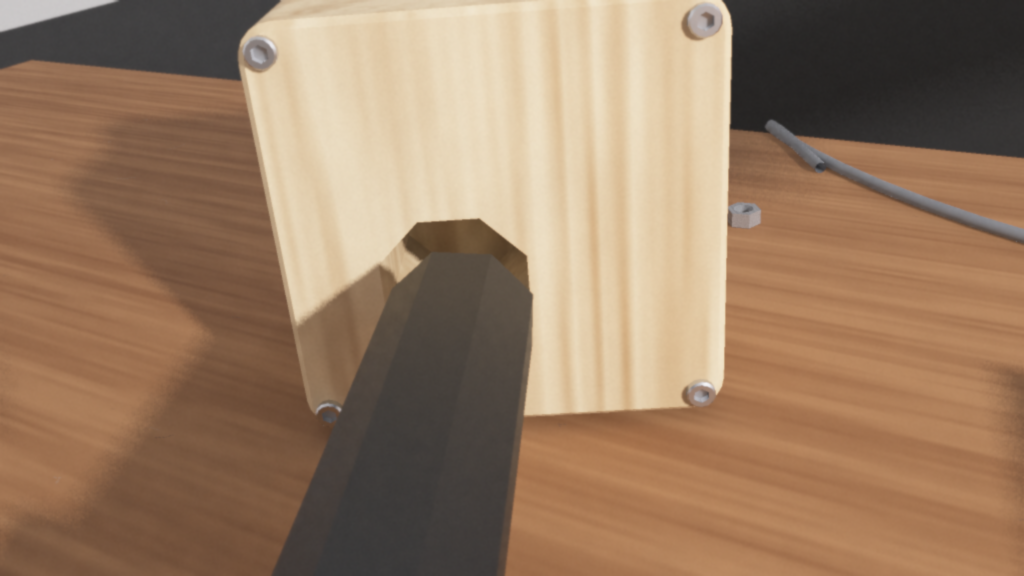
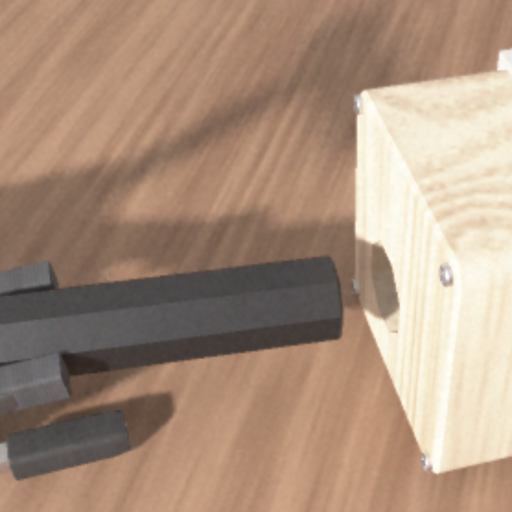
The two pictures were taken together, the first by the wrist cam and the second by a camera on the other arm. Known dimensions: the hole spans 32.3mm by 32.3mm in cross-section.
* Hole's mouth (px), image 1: x=455, y=287
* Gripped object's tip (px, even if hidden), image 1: x=463, y=314
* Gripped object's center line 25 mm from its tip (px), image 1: x=446, y=379
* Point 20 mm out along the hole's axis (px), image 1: x=449, y=333
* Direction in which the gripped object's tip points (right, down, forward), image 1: [0.08, -0.44, 0.90]
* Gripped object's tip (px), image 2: x=335, y=296
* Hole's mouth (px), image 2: x=384, y=287
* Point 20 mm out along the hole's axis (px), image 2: x=329, y=298
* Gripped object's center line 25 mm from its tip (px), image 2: x=262, y=306
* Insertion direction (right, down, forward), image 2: [0.96, -0.18, 0.20]
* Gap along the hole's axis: 18.8 mm
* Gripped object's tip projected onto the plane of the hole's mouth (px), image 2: x=387, y=286
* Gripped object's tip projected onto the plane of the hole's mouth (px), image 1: x=468, y=273
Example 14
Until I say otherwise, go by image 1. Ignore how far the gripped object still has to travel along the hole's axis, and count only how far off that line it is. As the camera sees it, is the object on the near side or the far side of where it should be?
the near side
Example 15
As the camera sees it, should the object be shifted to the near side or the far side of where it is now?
the far side
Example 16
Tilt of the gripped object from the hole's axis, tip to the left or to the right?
Right
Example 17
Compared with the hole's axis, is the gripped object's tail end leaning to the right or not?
No
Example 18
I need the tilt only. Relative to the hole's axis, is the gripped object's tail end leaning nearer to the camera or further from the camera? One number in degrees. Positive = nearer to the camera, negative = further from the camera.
+1
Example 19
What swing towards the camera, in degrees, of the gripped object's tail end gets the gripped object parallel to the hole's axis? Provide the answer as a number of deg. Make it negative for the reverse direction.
-1
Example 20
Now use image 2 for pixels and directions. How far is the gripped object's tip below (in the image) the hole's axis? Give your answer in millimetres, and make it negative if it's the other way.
-0.2
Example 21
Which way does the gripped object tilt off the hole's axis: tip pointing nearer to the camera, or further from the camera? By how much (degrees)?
Nearer, 1°
